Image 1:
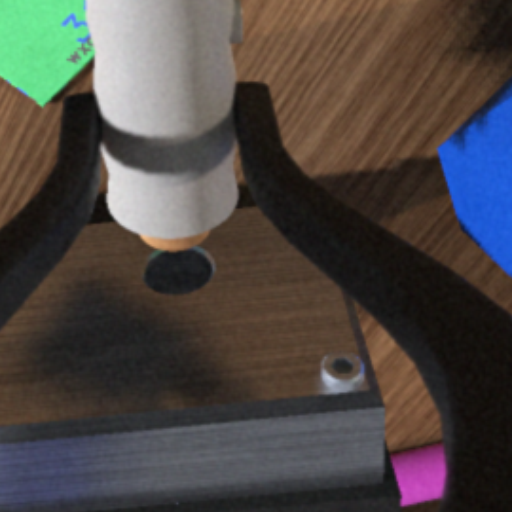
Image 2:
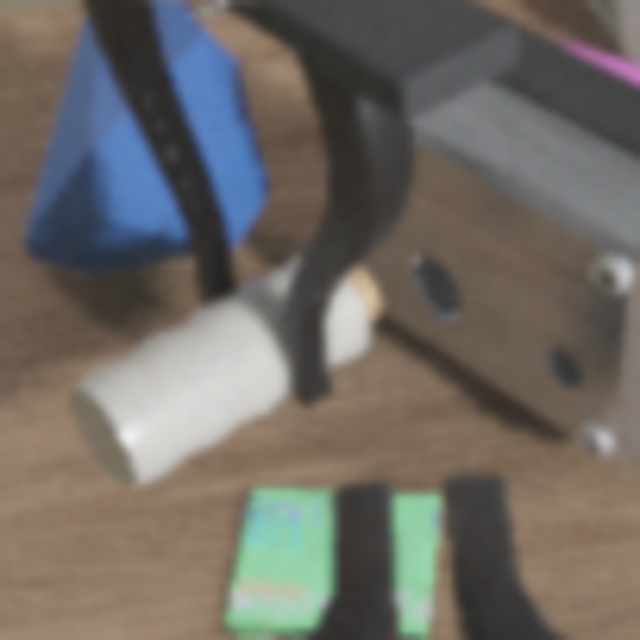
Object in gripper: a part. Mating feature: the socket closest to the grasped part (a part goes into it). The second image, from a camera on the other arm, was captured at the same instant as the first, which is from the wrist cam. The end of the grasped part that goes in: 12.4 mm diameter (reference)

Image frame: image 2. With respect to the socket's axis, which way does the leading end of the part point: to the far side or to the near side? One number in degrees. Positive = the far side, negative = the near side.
-1
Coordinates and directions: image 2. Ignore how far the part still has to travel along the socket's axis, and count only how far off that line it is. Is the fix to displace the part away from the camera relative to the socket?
Yes
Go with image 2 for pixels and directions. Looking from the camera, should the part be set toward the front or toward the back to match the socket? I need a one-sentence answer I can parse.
It should be set toward the back.
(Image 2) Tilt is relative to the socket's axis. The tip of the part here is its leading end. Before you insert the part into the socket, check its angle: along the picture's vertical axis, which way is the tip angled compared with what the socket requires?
Down
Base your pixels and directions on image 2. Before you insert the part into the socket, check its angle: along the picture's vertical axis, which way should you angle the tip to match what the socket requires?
Up
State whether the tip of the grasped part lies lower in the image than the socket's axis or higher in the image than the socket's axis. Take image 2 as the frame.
higher
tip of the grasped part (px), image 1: (174, 226)
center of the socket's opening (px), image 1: (177, 268)
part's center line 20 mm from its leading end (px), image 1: (168, 127)
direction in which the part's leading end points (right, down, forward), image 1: [0.06, 0.84, 0.53]
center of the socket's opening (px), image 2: (435, 287)
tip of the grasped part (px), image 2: (358, 288)
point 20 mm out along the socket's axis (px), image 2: (362, 337)
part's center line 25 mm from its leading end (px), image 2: (252, 350)
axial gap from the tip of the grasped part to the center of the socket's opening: 19.6 mm
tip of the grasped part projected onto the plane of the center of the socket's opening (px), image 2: (432, 239)
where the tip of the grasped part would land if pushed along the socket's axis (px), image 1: (185, 312)
